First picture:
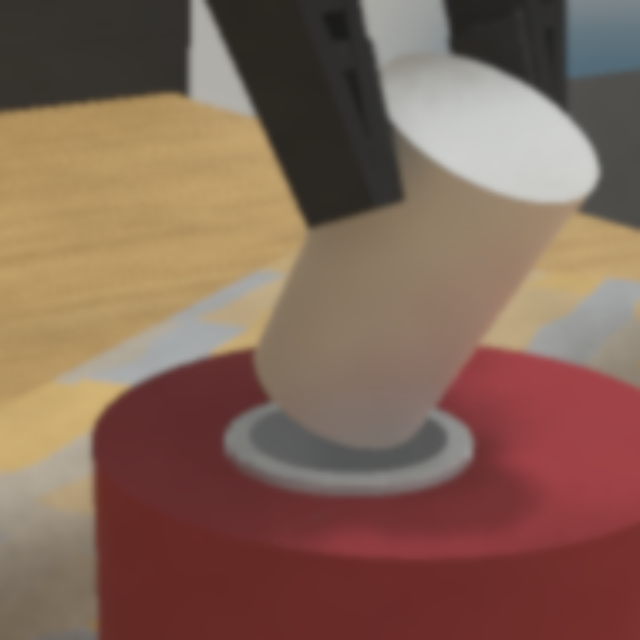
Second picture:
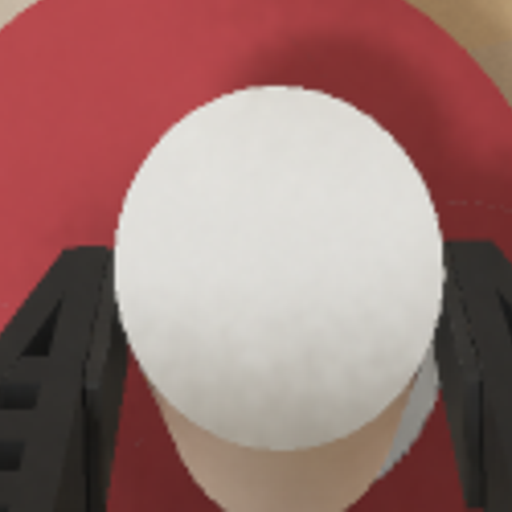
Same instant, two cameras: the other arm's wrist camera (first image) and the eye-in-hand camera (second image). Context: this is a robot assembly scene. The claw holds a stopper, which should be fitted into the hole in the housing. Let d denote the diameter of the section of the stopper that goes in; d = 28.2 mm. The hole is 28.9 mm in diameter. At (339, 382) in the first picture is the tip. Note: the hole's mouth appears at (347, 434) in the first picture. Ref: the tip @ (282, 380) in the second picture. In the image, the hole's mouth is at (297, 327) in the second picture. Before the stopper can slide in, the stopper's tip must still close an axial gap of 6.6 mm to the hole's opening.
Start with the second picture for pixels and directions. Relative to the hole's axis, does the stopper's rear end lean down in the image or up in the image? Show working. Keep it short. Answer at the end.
Tip at (282, 380)
30 mm back along its center line: (279, 295)
If it were straight, that would be at (285, 486)
The difference has a component of 177.4 px up in the image
At about 12.34 px/mm, that's 177.4 / 12.34 = 14.4 mm
Its rear end leans asin(14.4 / 30) = 29° that way, so its tip points down in the image
Answer: up
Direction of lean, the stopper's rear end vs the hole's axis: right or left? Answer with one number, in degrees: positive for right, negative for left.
-1
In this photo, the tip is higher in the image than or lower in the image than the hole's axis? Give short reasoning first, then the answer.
Tip at (282, 380), hole at (297, 327)
Gap along the axis ≈ 6.6 mm
Pushed straight in, it lands at (282, 363)
Its miss has a component of 35.7 px down in the image
Scale that way ≈ 9.66 px/mm
Offset = 35.7 / 9.66 = 3.7 mm
Answer: lower
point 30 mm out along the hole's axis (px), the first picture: (361, 224)
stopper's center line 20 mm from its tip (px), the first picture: (402, 273)
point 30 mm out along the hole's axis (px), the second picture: (304, 414)
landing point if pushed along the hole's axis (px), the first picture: (336, 425)
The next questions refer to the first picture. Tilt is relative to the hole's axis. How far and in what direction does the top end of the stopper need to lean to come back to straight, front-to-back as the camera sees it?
18° away from the camera
